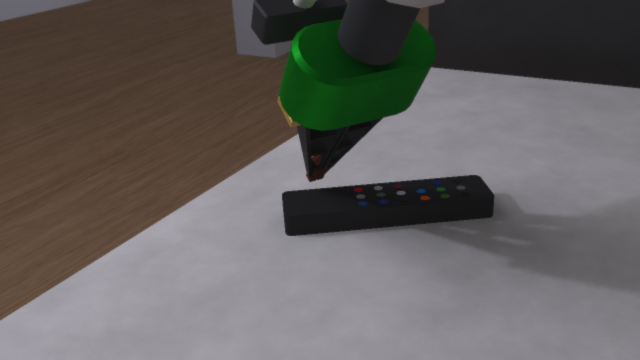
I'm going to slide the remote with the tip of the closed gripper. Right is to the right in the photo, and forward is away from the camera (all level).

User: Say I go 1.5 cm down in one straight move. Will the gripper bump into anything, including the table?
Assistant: Yes
